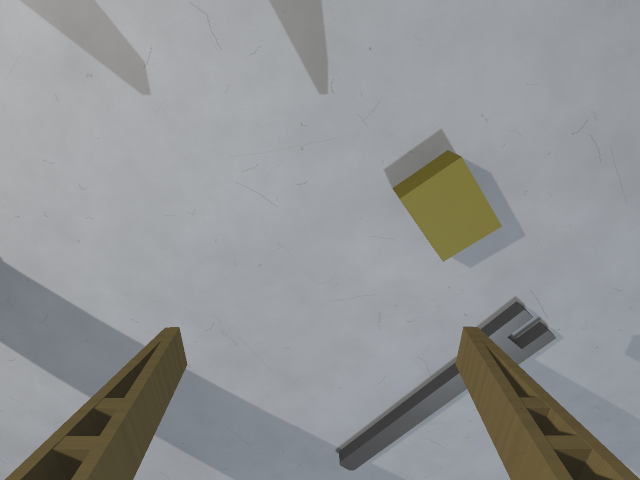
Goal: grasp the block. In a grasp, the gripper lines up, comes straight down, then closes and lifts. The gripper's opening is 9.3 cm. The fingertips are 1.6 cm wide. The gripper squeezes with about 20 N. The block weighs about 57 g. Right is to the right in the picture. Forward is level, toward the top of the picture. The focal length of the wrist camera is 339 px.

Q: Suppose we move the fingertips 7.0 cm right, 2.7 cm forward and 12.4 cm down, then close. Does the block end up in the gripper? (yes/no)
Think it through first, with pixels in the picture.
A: Open fingertips: [358, 178] and [504, 178]
Their height above the table: 2.1 cm
Way in: clear.
The fingers overlap it by 0.4 cm from their tips.
They meet a corner or a slope.
That's too steep for friction to hold.
Answer: no

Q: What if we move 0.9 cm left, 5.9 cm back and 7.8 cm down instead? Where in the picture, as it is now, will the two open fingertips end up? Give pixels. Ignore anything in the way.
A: [232, 333] and [382, 333]

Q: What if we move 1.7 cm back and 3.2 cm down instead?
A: [216, 325] and [425, 324]

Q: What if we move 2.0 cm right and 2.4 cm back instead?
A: [248, 398] and [502, 398]

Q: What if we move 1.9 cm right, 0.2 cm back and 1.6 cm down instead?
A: [248, 321] and [491, 321]

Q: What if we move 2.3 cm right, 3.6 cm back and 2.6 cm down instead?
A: [269, 369] and [476, 369]

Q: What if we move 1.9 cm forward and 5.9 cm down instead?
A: [222, 227] and [419, 226]

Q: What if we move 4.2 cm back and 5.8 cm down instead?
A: [235, 333] and [406, 332]

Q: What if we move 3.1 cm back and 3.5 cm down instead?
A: [221, 347] and [420, 347]
